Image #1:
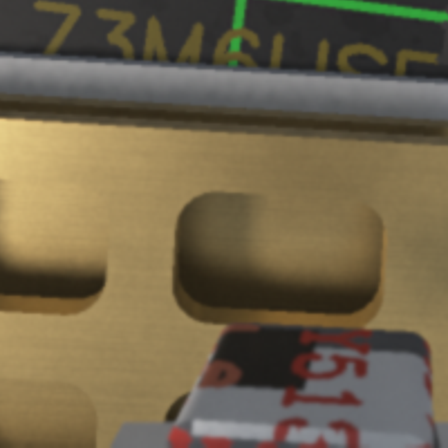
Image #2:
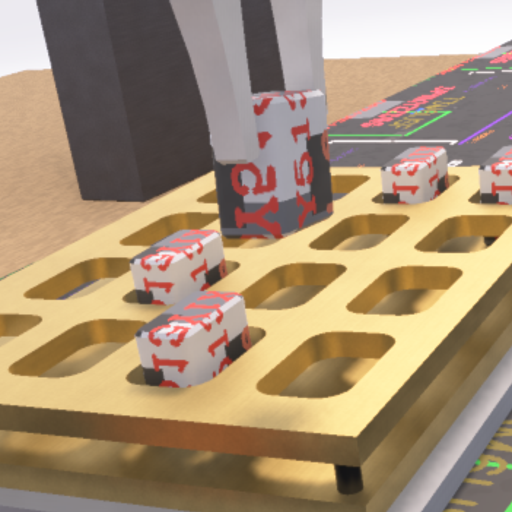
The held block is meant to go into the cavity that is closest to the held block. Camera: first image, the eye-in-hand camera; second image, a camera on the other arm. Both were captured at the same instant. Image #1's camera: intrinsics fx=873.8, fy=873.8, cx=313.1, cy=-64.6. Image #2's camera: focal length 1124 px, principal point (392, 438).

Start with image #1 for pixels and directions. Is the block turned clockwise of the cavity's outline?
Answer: No.
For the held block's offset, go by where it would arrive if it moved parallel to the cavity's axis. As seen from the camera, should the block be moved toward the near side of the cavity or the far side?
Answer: near
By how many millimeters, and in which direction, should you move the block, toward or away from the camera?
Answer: 2.8 mm toward the camera
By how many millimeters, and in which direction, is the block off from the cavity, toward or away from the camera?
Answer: 2.8 mm away from the camera
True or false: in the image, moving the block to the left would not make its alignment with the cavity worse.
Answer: True
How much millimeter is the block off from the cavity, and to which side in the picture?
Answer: 6.4 mm to the right
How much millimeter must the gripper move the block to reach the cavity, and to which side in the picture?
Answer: 6.4 mm to the left
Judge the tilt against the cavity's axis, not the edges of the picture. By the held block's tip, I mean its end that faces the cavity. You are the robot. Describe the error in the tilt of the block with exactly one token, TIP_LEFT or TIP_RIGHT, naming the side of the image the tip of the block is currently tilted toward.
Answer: TIP_RIGHT
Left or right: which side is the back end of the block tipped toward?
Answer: Left
